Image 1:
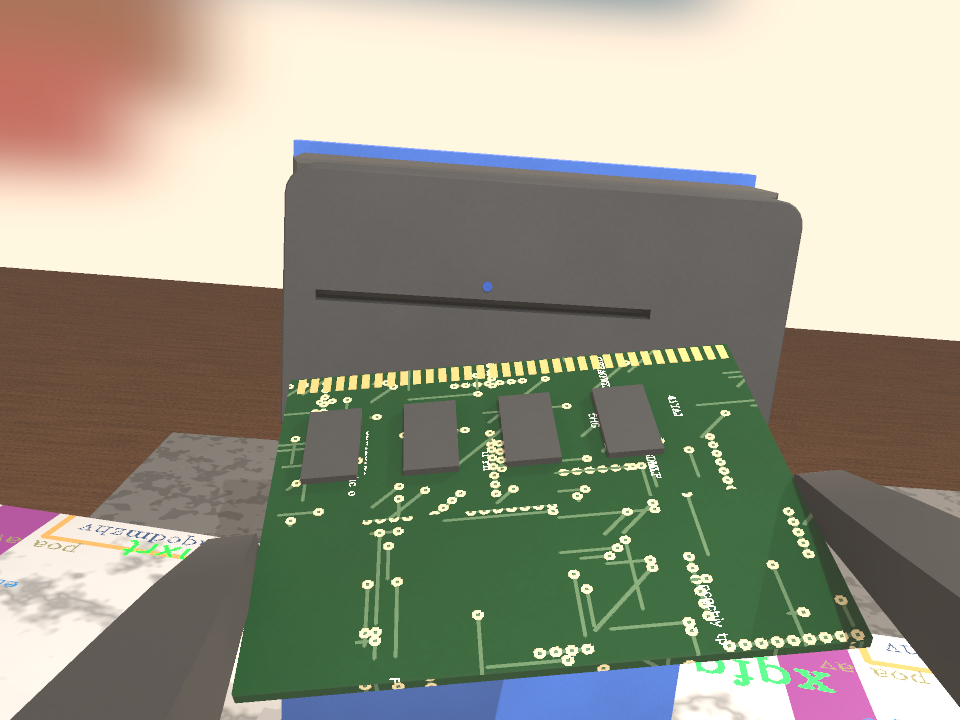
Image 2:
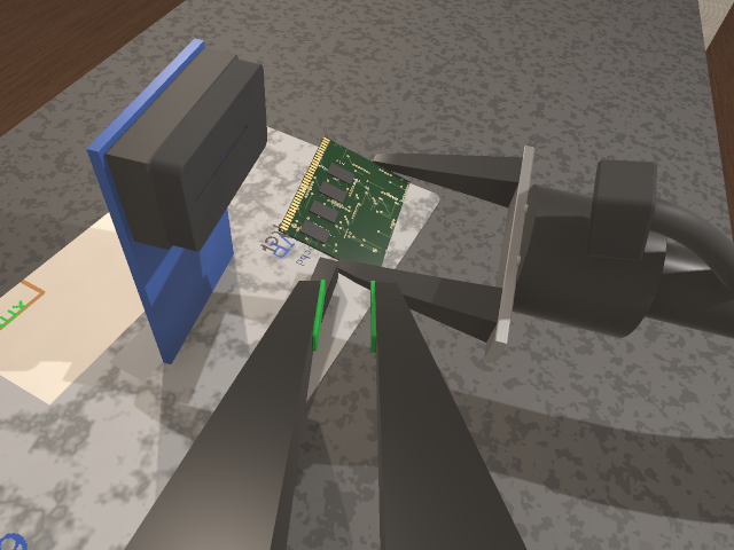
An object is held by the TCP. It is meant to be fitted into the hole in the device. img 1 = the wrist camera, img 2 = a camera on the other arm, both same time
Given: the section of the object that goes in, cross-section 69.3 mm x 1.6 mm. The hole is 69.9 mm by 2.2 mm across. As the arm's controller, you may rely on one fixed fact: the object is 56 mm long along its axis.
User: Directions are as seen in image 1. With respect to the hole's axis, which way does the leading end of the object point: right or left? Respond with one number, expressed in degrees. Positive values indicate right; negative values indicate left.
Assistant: 1
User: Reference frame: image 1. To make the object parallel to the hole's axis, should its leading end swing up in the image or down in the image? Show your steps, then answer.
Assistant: Leading end at (509, 365)
50 mm back along its center line: (547, 623)
If it were straight, that would be at (559, 496)
The difference has a component of 139.5 px down in the image
At about 8.23 px/mm, that's 139.5 / 8.23 = 17.0 mm
Its rear end leans asin(17.0 / 50) = 20° that way, so its leading end points up in the image
Answer: Down
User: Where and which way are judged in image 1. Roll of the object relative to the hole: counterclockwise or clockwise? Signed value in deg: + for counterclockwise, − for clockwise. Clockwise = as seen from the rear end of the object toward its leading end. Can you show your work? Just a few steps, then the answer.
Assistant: Across its leading end, its midline runs from (300, 382) to (717, 347)
Matched to the hole, that would run from (296, 355) to (711, 374)
So it's rolled about 9° counterclockwise
Answer: 9
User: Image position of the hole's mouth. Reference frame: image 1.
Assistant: (485, 304)
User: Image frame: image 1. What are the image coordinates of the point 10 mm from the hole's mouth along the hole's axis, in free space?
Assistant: (489, 315)
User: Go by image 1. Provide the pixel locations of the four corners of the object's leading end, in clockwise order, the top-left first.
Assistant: (299, 378), (717, 343), (716, 351), (301, 386)
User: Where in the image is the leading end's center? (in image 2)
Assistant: (302, 180)
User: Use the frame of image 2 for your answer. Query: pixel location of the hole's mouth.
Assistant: (222, 162)
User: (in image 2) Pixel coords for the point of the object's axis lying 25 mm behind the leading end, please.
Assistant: (343, 201)
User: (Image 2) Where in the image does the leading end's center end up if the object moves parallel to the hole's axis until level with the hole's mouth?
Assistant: (222, 161)
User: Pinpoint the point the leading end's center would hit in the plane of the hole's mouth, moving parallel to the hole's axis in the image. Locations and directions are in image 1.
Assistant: (486, 304)
